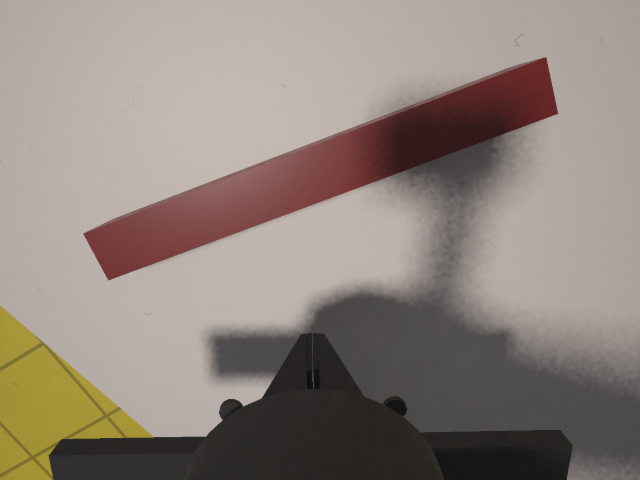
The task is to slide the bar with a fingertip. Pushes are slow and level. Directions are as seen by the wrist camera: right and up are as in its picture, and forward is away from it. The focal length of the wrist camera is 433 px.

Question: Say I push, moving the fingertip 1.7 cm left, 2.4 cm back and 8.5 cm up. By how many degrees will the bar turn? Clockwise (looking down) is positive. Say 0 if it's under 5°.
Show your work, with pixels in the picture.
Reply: The push goes from (312, 345) to (256, 85).
In the picture, it goes mostly up.
The center of mass is at (314, 171).
The push's line passes left of the center of mass.
Pushing up, left of the center of mass, turns it clockwise.
Answer: 35

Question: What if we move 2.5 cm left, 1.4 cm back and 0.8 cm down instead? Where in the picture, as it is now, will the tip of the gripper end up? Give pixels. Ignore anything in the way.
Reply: (235, 380)

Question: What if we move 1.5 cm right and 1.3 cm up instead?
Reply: (355, 310)

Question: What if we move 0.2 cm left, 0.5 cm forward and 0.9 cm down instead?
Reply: (306, 365)

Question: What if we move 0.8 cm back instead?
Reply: (312, 351)
